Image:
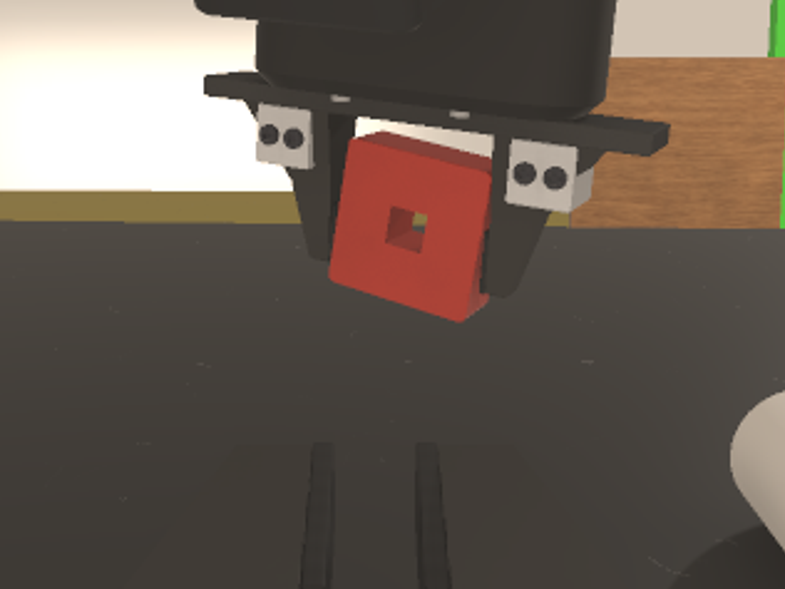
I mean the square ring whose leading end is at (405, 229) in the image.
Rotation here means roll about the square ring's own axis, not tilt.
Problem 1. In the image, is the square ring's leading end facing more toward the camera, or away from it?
Toward
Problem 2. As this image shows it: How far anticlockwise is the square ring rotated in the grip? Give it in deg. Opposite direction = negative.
-6
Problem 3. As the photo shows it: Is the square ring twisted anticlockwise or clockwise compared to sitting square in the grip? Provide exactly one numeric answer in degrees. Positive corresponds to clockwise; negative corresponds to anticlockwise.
+6
